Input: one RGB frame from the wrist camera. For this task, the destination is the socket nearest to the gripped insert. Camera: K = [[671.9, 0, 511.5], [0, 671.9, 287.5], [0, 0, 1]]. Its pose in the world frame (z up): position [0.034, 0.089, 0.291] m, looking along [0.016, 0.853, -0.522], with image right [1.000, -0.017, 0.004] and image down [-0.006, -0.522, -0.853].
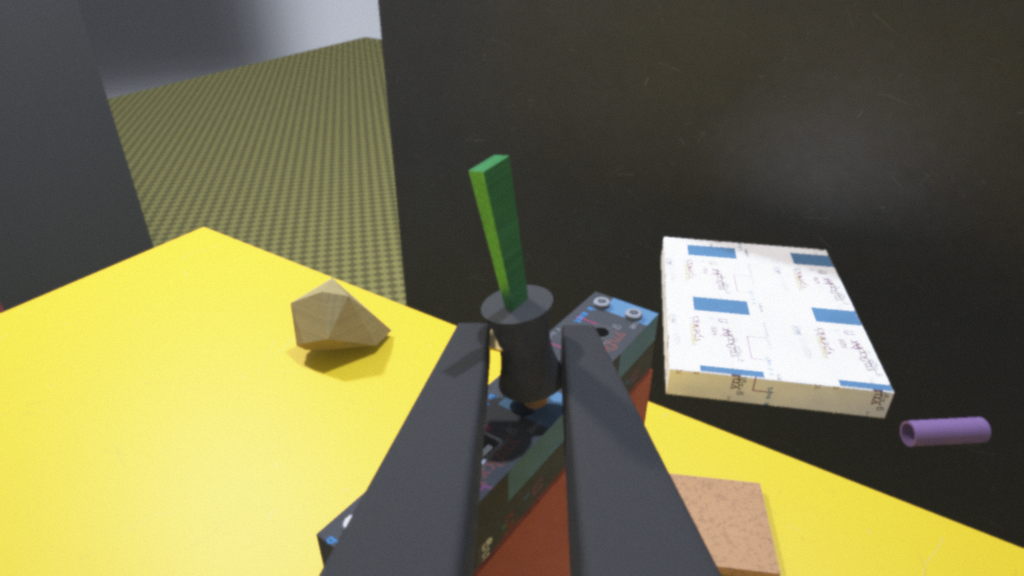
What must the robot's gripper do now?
Swing the gripped insert's tail end 10 deg to the right, pivoting on its tip. Move the gripped insert 3.0 mm to the left and 0.9 mm toward the viewer. Then push it straight in.
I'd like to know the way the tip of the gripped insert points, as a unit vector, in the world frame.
[0.17, -0.04, -0.98]
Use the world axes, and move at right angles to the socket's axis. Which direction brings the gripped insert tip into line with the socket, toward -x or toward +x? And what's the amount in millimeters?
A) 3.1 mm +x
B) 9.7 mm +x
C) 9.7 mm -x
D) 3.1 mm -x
D
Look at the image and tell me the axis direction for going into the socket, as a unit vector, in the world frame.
[0.00, 0.00, -1.00]
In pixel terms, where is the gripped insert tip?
(536, 401)
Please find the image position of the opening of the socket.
(523, 407)
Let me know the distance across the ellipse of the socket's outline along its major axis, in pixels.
25
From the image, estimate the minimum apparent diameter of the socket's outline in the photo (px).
16
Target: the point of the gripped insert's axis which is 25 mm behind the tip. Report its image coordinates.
(518, 312)
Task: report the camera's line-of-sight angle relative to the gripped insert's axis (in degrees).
51
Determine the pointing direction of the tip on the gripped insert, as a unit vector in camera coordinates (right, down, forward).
[0.17, 0.86, 0.49]
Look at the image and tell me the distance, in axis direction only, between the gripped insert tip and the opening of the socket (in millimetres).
1.1
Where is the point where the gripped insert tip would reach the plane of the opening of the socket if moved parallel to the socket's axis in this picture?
(536, 404)
